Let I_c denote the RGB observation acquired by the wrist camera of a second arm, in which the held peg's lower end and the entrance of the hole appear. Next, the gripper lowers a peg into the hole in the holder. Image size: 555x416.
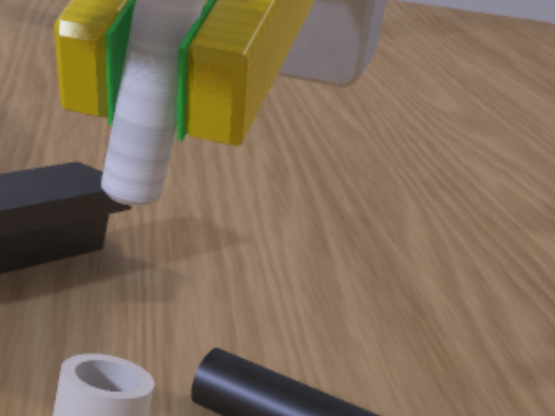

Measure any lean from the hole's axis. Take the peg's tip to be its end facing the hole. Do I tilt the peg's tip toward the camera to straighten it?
Yes.
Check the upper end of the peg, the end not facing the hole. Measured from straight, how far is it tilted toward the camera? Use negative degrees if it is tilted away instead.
6°
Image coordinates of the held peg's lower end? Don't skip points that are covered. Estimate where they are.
[130, 195]
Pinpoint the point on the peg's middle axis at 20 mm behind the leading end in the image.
[151, 90]
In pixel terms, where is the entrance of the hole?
[107, 375]
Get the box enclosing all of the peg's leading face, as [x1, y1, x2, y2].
[107, 186, 152, 205]
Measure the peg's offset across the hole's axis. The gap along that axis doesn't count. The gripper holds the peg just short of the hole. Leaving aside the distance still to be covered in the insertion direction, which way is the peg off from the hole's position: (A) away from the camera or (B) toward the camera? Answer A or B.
A
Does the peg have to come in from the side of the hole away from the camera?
Yes
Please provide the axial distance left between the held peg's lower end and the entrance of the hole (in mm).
28
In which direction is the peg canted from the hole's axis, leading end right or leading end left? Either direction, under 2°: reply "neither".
neither
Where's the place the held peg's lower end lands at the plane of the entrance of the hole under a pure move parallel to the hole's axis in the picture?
[103, 336]
